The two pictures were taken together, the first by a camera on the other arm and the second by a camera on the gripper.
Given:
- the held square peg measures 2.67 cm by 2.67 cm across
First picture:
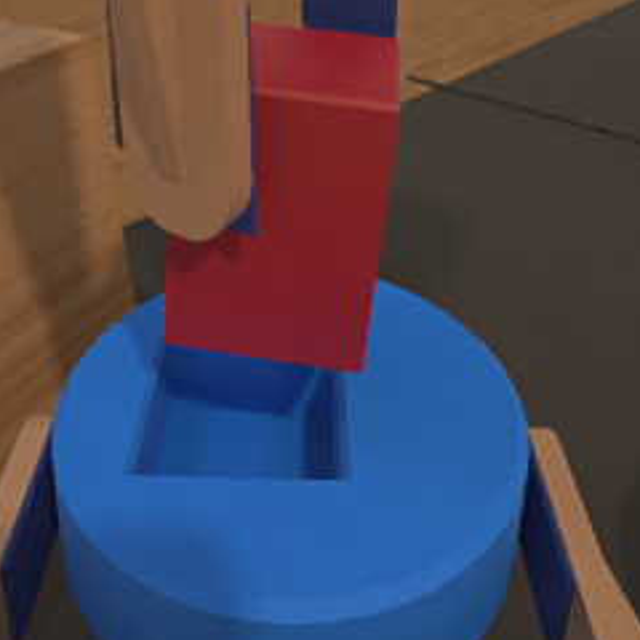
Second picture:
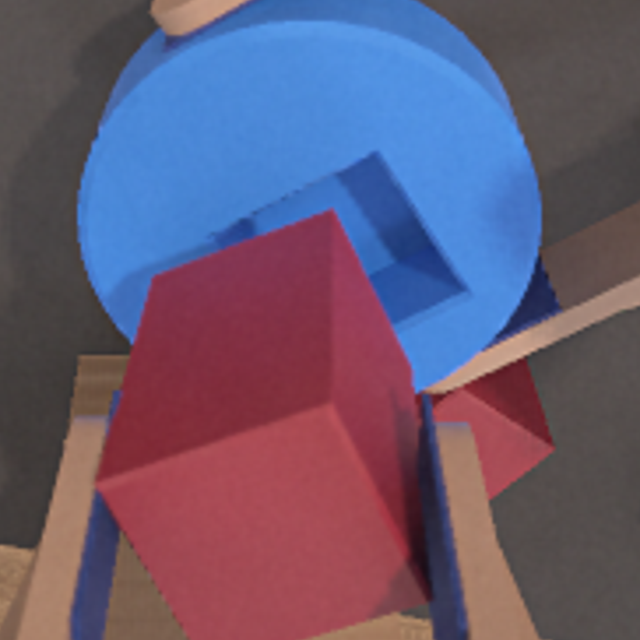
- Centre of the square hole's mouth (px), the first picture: (244, 396)
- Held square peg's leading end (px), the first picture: (276, 301)
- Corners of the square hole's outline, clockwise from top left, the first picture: (165, 333), (335, 337), (343, 474), (132, 469)
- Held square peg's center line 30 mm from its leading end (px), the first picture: (293, 115)
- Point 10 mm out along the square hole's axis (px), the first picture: (244, 339)
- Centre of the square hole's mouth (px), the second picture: (339, 268)
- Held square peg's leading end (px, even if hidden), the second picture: (283, 318)
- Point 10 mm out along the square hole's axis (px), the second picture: (342, 312)
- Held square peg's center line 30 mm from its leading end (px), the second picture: (270, 485)
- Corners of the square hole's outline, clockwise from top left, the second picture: (211, 240), (374, 156), (466, 295), (307, 369)
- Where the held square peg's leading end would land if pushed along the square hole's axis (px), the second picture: (284, 267)
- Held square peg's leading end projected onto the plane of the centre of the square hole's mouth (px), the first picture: (275, 365)

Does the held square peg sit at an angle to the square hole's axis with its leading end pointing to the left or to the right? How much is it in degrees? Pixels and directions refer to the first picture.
Left, 4 degrees

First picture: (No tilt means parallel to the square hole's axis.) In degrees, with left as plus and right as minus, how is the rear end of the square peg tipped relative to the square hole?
-4°

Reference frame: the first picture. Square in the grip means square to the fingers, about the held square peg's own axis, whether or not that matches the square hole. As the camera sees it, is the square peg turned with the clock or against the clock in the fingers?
against

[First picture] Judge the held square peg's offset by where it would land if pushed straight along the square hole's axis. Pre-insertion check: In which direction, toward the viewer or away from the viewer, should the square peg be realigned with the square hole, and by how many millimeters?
Toward the viewer, 6.7 mm

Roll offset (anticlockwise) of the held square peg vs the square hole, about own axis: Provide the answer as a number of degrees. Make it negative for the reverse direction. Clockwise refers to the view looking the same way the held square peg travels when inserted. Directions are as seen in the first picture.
-7

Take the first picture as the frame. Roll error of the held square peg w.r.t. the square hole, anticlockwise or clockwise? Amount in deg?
Clockwise, 7 degrees

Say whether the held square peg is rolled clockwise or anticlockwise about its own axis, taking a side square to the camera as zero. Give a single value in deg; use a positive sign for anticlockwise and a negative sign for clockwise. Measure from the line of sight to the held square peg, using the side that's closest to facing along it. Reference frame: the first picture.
-5

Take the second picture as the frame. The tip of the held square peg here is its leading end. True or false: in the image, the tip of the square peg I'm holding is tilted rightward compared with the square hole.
True

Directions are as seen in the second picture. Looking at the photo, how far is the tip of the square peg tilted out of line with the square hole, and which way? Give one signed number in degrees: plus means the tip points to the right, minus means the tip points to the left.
2°
